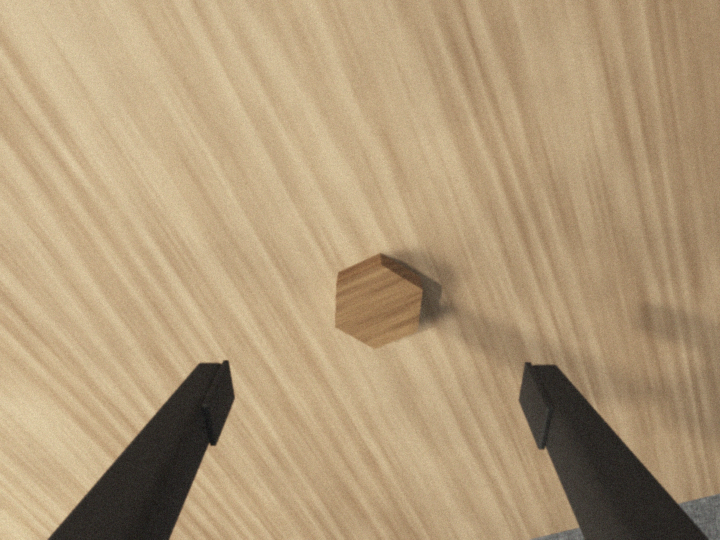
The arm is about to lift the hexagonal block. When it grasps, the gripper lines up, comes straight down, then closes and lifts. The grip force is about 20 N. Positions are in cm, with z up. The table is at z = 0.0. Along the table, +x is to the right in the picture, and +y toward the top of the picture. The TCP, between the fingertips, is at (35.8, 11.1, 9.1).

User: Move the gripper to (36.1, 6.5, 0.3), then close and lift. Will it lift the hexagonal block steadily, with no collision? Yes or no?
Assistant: No

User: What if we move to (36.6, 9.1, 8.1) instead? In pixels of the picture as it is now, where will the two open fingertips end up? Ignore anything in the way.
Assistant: (273, 410) and (528, 412)

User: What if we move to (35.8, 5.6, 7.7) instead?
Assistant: (261, 476) and (486, 479)

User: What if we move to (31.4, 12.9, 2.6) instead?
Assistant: (160, 232) and (363, 231)

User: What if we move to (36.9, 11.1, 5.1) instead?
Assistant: (294, 306) and (520, 307)
